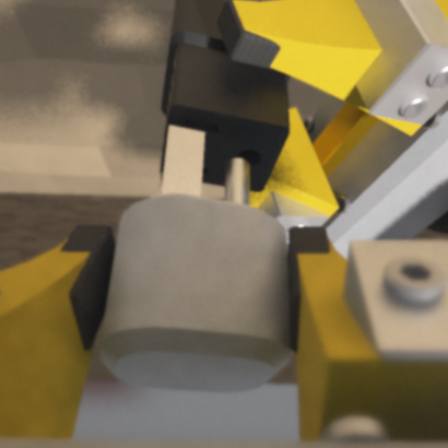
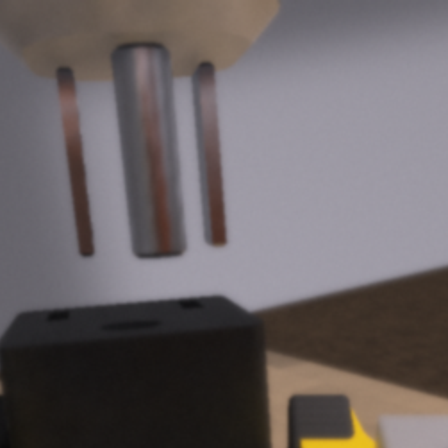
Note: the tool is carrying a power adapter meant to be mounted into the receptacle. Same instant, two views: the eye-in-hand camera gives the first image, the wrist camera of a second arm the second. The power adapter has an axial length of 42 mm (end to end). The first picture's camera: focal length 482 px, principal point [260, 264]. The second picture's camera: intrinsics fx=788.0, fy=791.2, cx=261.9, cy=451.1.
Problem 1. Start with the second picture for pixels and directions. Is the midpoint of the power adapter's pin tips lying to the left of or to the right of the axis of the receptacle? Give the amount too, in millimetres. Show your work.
Tip at [156, 253], receptacle at [127, 316]
Gap along the axis ≈ 5.2 mm
Pushed straight in, it lands at [161, 309]
Its miss has a component of 34.4 px to the right
Scale that way ≈ 10.8 px/mm
Offset = 34.4 / 10.8 = 3.2 mm
So: right, 3.2 mm
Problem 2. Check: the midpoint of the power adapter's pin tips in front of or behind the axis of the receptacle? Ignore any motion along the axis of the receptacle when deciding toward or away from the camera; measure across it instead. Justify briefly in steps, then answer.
The second picture: tip at [156, 253], receptacle at [127, 316]
The first picture: tip at [207, 158], receptacle at [221, 153]
Let g be the gap along the axis, d the offset away from the second picture's camera, and s the offset to the right in the second picture
s ≈ 3.2 mm
In the second picture it looks 5.6 mm out along the axis: 0.99 g + 0.13 d = 5.6
In the first picture it looks -2.6 mm across the axis (right is positive): -0.97 d + 0.23 s = -2.6
Solving: g = 5.2 mm, d = 3.4 mm
So: behind
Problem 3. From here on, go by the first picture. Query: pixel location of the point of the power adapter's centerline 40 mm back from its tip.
[196, 358]
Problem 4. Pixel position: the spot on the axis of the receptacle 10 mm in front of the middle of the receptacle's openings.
[220, 192]
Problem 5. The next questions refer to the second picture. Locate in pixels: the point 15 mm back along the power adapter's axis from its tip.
[138, 77]
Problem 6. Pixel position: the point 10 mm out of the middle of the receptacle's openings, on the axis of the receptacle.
[114, 201]
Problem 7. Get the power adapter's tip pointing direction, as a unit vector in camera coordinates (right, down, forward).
[0.06, 0.95, 0.30]
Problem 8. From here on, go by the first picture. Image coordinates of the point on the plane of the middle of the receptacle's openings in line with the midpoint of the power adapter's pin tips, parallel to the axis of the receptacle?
[209, 139]
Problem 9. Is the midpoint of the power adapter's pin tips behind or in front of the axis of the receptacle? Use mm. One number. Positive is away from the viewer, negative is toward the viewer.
-3.8
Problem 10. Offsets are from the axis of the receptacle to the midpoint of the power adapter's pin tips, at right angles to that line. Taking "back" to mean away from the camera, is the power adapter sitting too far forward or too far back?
too far forward
